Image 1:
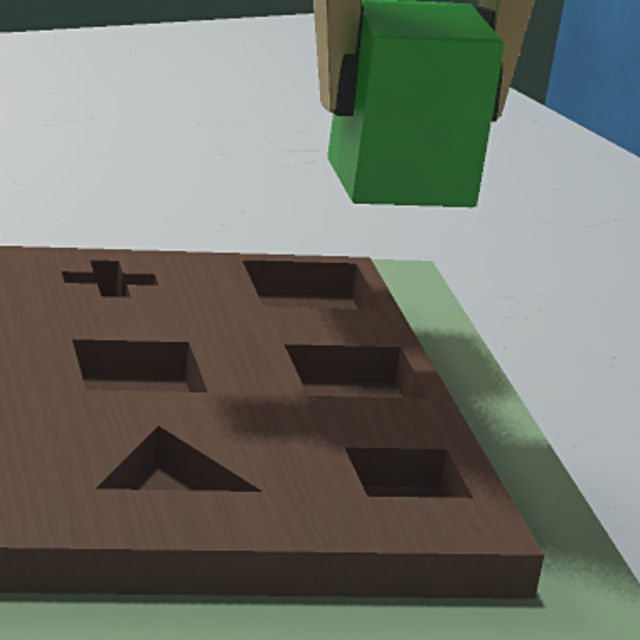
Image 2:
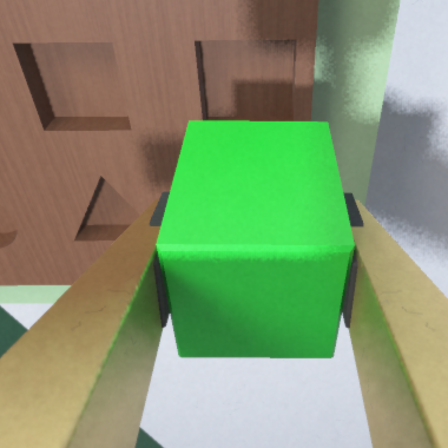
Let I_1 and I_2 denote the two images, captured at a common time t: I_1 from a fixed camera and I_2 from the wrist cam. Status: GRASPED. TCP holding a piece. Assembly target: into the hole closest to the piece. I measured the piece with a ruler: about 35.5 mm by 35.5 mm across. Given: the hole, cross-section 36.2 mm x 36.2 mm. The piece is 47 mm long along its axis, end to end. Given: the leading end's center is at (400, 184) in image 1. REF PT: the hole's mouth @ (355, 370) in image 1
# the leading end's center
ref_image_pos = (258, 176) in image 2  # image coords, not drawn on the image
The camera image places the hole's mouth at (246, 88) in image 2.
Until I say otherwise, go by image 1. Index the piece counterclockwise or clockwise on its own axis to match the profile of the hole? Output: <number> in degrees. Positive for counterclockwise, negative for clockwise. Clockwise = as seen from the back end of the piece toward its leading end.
1

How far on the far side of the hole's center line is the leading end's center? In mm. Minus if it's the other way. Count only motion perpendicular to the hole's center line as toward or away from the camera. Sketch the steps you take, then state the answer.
Image 1: leading end at (400, 184), hole at (355, 370)
Image 2: leading end at (258, 176), hole at (246, 88)
Let g be the gap along the axis, d the offset away from image 1's camera, and s the offset to the right in image 1
s ≈ 4.5 mm
In image 1 it looks 53.5 mm out along the axis: 0.92 g + 0.4 d = 53.5
In image 2 it looks 23.7 mm out along the axis: 0.42 g - 0.89 d + 0.18 s = 23.7
Solving: g = 57.5 mm, d = 1.4 mm
Final answer: 1.4

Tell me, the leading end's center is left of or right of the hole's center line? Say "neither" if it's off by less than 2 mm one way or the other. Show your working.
Leading end at (400, 184), hole at (355, 370)
Gap along the axis ≈ 57.7 mm
Pushed straight in, it lands at (370, 371)
Its miss has a component of 15.2 px right
Scale that way ≈ 3.4 px/mm
Offset = 15.2 / 3.4 = 4.5 mm
Final answer: right

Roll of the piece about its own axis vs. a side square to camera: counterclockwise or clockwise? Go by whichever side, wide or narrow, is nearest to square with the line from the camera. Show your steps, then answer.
Across its leading end, its midline runs from (341, 182) to (458, 186)
Square to the camera, that would run from (340, 176) to (460, 191)
So it's rolled about 15° counterclockwise
Final answer: counterclockwise
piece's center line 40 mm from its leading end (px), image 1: (421, 44)
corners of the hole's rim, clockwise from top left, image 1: (283, 344), (400, 347), (429, 398), (307, 395)
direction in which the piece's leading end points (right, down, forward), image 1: [-0.07, 0.85, 0.51]
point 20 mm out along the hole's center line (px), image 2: (245, 113)
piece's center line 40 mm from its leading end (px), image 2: (256, 283)
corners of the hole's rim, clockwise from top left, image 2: (194, 40), (296, 39), (293, 130), (203, 130)
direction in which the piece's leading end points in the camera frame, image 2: [0.00, -0.64, 0.77]
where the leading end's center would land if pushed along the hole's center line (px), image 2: (259, 87)
